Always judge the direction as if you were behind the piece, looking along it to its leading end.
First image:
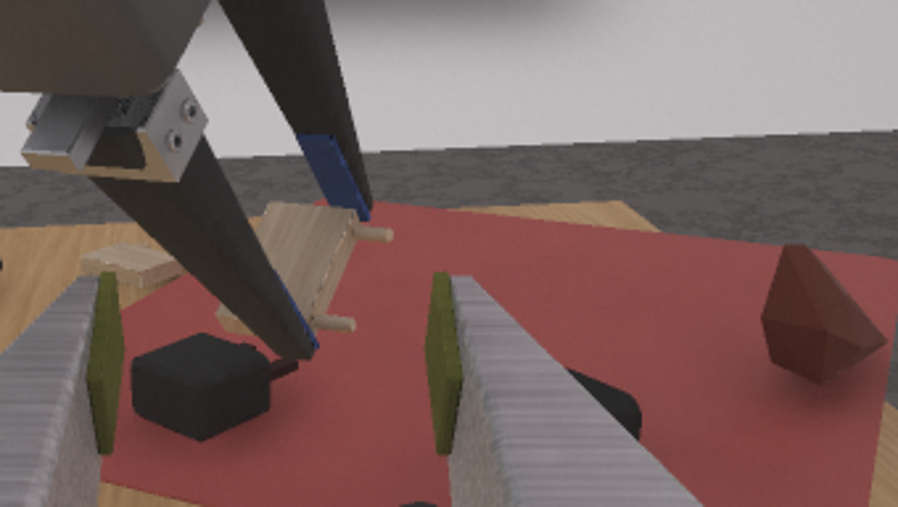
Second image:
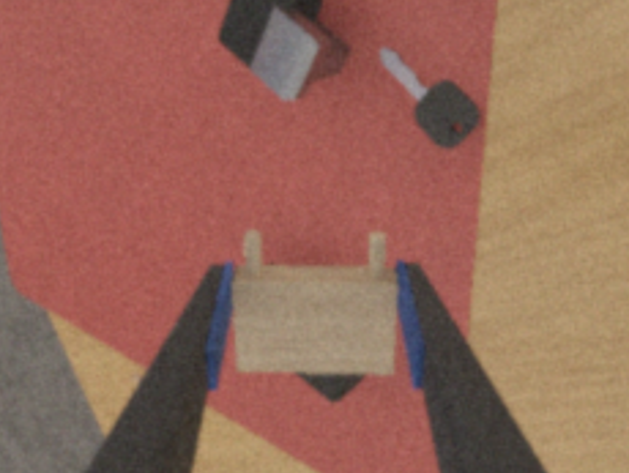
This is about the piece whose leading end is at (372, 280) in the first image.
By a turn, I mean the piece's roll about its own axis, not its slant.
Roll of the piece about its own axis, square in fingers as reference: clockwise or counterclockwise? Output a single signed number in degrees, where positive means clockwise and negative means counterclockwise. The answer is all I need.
-2.4
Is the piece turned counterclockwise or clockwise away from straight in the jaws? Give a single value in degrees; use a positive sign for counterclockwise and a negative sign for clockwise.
2.4
